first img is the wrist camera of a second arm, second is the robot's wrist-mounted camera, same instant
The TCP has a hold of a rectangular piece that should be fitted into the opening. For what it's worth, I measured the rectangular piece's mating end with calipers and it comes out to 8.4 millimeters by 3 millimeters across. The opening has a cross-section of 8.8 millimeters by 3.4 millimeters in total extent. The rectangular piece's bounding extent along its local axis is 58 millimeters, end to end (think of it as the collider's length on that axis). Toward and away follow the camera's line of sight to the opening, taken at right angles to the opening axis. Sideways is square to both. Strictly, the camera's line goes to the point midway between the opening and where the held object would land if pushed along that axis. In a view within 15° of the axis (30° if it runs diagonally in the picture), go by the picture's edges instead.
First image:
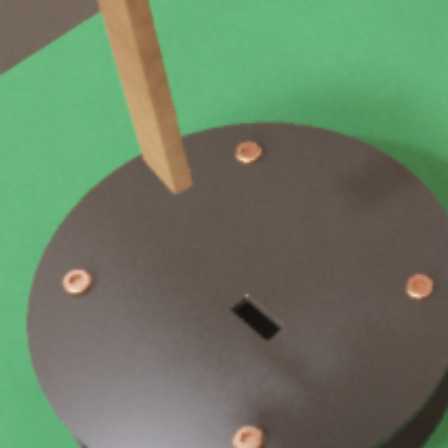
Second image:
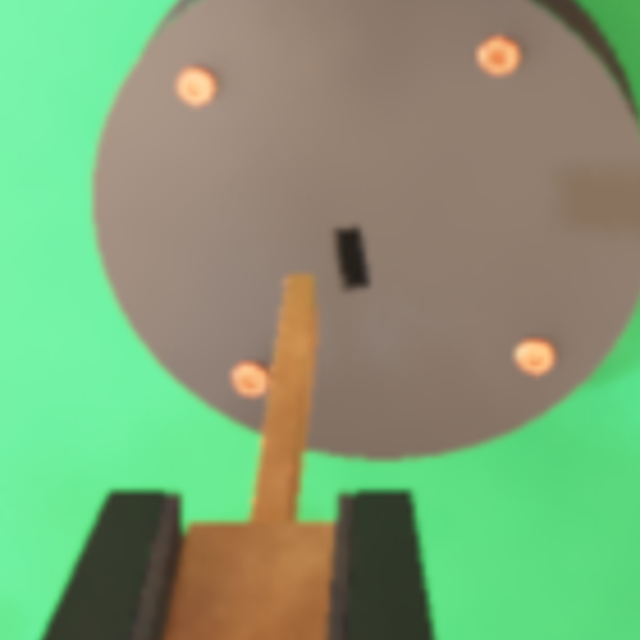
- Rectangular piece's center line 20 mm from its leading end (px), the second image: (287, 420)
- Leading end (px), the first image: (168, 174)
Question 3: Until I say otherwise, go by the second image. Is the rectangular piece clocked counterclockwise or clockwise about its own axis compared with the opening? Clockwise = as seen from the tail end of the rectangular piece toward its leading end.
Clockwise
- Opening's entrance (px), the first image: (256, 317)
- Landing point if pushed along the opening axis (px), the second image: (330, 183)
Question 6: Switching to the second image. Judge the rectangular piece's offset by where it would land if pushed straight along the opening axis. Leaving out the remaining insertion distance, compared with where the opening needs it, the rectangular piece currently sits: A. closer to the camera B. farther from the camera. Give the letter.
A
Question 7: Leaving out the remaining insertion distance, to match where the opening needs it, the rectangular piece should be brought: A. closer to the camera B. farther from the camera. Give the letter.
B
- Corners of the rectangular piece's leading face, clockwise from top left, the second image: (290, 273), (313, 273), (314, 337), (292, 337)
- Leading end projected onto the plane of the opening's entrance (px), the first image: (206, 282)
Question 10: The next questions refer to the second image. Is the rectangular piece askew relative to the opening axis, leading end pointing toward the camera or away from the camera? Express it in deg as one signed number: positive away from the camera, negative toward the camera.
1.2
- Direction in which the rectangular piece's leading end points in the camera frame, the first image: [-0.04, 0.56, 0.83]
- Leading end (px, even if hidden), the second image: (302, 305)
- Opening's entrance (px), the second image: (352, 259)
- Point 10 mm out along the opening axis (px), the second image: (344, 302)
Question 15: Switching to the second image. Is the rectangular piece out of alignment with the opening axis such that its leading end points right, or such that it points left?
Left
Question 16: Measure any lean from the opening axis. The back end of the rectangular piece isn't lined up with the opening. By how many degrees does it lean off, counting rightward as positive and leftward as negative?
+3.0°
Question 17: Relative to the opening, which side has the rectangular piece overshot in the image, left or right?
Left
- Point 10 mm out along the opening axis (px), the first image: (246, 283)
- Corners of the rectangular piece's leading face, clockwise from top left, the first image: (147, 162), (161, 154), (191, 186), (176, 195)
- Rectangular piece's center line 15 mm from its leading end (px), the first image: (148, 97)
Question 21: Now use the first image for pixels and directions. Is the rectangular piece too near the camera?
No
